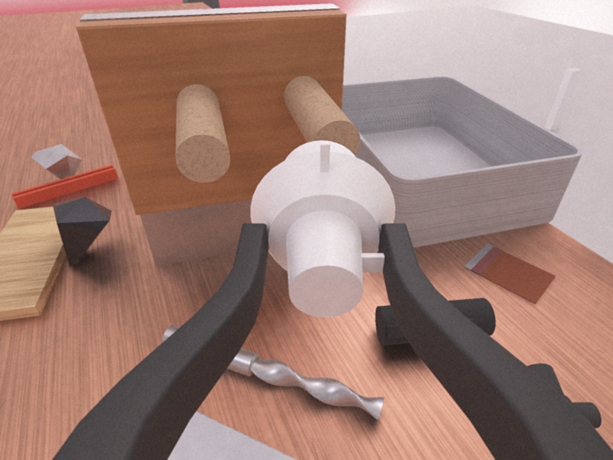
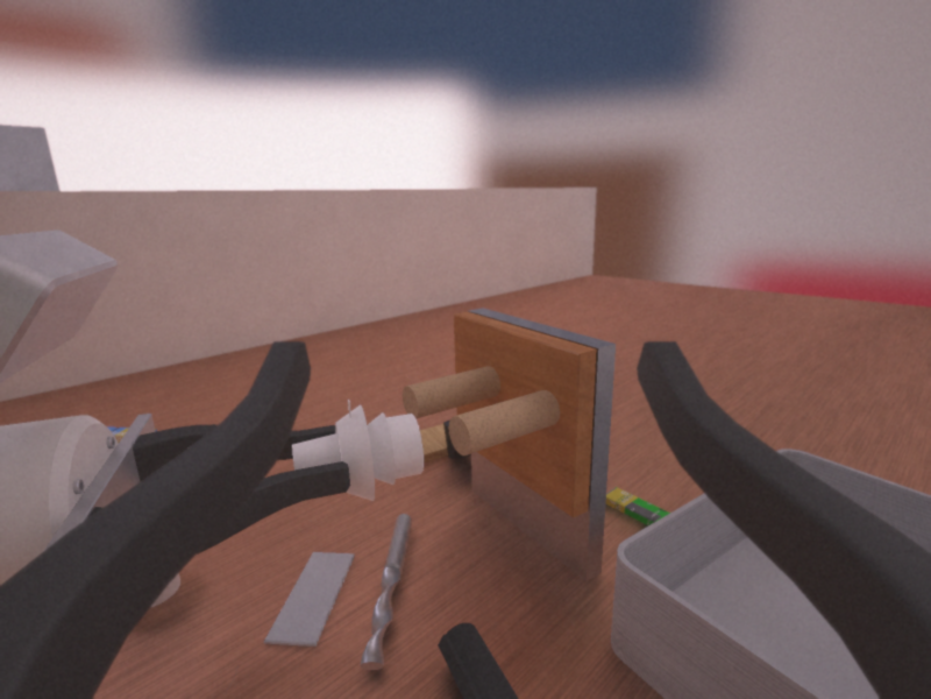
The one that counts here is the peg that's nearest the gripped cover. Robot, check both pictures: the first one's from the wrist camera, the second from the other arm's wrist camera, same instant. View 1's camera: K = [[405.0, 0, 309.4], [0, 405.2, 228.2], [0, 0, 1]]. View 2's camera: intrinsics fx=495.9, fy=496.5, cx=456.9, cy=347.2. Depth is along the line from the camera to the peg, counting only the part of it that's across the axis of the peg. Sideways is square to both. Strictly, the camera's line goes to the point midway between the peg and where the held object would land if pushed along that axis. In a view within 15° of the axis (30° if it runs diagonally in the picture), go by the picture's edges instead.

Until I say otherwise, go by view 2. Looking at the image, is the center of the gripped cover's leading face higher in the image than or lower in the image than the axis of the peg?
Higher
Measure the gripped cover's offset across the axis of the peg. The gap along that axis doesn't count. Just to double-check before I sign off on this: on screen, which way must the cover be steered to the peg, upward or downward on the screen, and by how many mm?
Downward, 2.6 mm
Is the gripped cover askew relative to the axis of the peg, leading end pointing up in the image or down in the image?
Down
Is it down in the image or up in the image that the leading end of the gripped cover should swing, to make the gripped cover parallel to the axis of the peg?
Up
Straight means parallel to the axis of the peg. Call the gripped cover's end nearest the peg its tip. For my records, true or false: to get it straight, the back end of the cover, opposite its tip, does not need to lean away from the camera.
True
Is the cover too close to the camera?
No.
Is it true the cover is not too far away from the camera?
No
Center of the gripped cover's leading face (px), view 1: [321, 177]
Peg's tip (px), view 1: [336, 144]
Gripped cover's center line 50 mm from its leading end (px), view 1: [325, 287]
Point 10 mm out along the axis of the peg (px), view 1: [345, 156]
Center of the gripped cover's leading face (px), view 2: [416, 443]
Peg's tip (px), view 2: [459, 435]
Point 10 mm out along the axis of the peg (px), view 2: [440, 442]
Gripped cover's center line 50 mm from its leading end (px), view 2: [299, 464]
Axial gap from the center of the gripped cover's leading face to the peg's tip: 16.5 mm
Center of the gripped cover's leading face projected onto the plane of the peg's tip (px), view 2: [447, 433]
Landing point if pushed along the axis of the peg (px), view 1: [308, 155]
